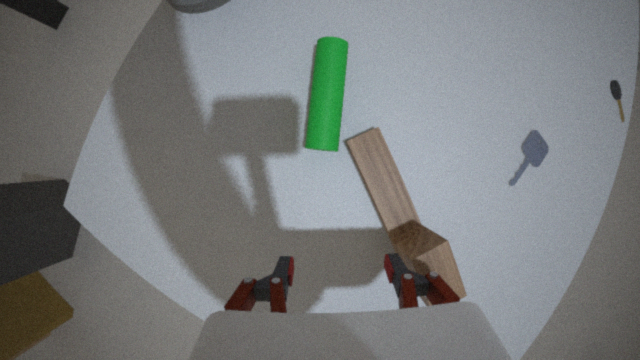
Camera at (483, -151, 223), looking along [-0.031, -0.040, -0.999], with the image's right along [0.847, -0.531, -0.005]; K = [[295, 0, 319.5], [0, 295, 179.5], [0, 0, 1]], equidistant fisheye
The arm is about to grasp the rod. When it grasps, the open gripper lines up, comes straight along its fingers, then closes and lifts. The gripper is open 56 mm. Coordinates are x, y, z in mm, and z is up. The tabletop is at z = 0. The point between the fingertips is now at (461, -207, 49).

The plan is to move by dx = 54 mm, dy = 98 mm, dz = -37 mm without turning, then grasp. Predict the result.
It's held firmly, and lifts cleanly.

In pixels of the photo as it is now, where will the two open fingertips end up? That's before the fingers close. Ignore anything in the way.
(289, 94) and (366, 93)

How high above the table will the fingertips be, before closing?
12 mm

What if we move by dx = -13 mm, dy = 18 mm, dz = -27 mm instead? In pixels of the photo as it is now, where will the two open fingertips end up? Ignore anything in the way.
(268, 238) and (348, 237)

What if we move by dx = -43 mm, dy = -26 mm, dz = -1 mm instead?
(261, 322) and (345, 322)
